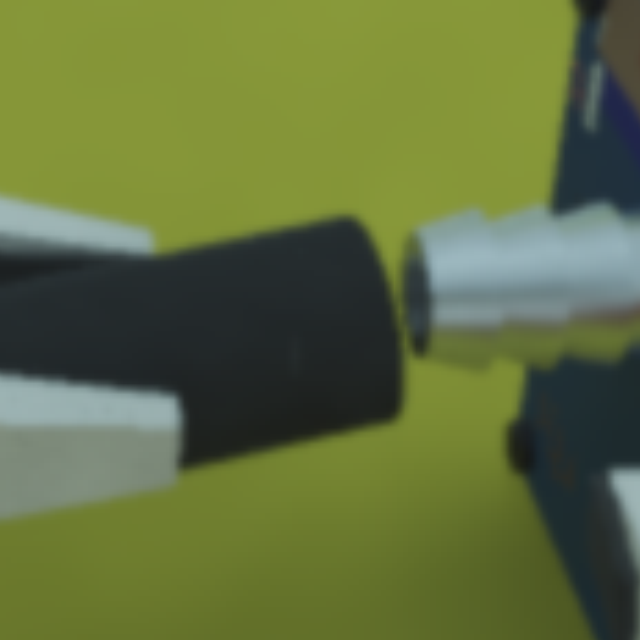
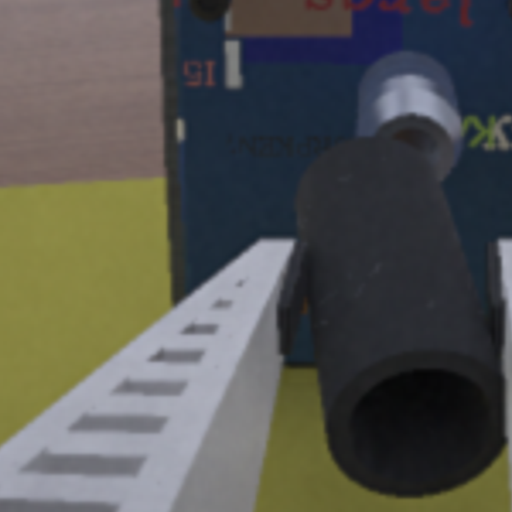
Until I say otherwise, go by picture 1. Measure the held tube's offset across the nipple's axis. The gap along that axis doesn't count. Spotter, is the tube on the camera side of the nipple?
No
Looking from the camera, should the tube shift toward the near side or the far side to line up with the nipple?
Near side
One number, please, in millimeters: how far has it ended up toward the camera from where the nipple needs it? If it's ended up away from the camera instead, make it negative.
-8 mm
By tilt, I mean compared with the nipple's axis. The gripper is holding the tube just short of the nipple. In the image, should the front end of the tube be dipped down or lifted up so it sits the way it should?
down
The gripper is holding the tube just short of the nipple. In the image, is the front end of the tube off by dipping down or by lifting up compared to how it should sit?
up
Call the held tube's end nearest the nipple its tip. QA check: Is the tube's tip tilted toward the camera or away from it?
The tip is tilted 2° away from the camera.
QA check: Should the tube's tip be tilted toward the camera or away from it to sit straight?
The tip should be tilted 2° toward the camera.
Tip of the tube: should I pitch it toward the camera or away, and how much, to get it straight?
Toward, 2°
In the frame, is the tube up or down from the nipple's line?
It's down from the line in the frame.
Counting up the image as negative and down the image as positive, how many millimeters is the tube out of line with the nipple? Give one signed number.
+2 mm
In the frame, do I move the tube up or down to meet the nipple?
up
